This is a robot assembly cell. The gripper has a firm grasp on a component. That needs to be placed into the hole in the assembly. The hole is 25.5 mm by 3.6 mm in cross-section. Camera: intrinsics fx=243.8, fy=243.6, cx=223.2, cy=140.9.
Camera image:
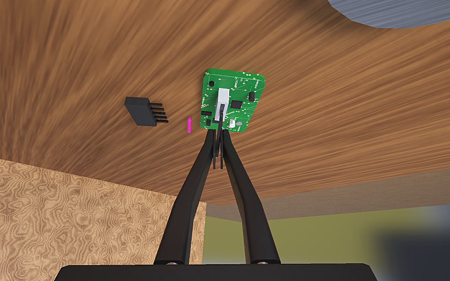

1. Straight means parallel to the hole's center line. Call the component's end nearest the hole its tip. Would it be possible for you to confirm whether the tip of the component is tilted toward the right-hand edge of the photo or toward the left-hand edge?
It is tilted toward the right-hand edge.
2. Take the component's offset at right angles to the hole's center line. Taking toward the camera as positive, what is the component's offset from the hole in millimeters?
4.1 mm
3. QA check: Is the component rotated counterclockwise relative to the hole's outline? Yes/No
Yes
